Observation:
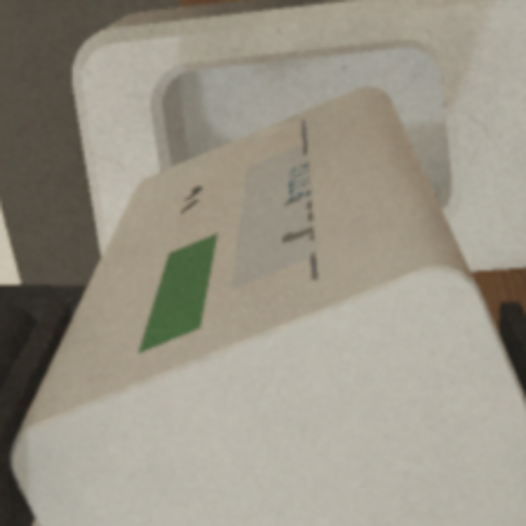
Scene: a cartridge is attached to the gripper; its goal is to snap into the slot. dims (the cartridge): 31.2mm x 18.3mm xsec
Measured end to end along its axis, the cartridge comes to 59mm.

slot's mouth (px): (305, 148)
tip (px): (284, 206)
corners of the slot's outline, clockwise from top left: (155, 76), (439, 46), (456, 220), (180, 243)
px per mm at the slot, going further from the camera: 7.9
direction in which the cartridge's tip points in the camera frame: [0.04, -0.20, 0.98]
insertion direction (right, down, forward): [0.14, -0.22, 0.97]
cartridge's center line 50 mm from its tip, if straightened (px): (208, 423)
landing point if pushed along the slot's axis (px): (295, 174)
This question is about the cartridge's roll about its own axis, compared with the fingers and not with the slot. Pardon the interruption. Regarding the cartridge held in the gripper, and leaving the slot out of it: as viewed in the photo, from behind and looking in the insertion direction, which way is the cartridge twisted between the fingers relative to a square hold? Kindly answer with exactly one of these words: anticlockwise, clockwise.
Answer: anticlockwise
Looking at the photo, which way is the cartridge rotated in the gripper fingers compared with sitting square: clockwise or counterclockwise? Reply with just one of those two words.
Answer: counterclockwise
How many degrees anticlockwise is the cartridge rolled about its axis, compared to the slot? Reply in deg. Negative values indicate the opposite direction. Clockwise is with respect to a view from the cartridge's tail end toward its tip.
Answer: 16
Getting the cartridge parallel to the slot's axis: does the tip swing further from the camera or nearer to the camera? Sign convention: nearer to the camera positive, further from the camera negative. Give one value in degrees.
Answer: 3
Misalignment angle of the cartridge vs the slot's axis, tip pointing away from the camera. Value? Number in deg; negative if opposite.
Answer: 3
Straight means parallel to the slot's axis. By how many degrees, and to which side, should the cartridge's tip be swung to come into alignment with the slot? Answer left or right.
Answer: 5 degrees, right
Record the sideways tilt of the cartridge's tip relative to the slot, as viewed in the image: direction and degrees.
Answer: Left, 5°
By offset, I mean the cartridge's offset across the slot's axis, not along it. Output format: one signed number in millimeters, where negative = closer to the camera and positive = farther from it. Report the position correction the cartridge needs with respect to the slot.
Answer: -4
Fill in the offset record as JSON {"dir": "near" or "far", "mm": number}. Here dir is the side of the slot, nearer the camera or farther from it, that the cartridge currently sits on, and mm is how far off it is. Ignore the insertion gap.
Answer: {"dir": "far", "mm": 4}
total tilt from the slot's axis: 6°
